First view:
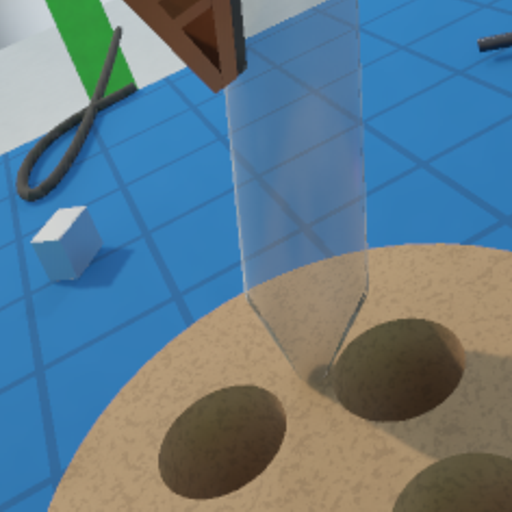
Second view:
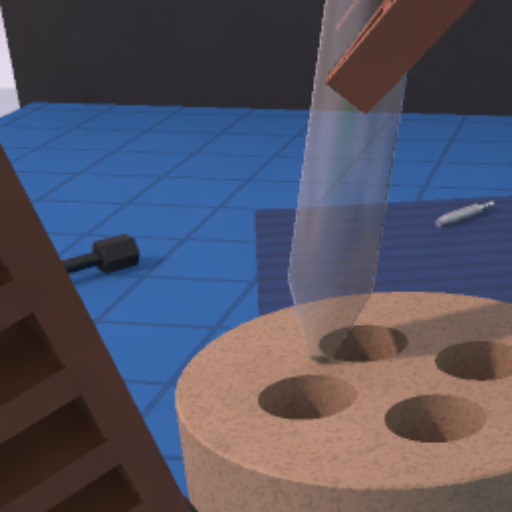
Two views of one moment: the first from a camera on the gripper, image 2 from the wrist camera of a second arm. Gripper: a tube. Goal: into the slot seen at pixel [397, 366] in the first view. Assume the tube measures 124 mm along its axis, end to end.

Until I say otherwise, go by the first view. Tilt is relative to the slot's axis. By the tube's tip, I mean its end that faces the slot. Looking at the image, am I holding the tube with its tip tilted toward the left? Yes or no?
Yes
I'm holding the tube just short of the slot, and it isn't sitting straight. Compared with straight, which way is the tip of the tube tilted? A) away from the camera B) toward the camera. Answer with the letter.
A
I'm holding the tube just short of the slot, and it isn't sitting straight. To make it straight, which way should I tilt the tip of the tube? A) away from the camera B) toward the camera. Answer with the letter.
B
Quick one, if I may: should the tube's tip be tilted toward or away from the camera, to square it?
Toward
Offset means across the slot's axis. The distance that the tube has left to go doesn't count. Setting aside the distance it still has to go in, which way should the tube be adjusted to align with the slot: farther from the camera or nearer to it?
Nearer
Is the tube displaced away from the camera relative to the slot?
Yes
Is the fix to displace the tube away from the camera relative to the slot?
No
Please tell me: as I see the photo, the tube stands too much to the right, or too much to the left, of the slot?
Too much to the left
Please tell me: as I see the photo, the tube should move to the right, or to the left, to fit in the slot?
To the right
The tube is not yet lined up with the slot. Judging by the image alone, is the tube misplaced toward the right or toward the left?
Toward the left
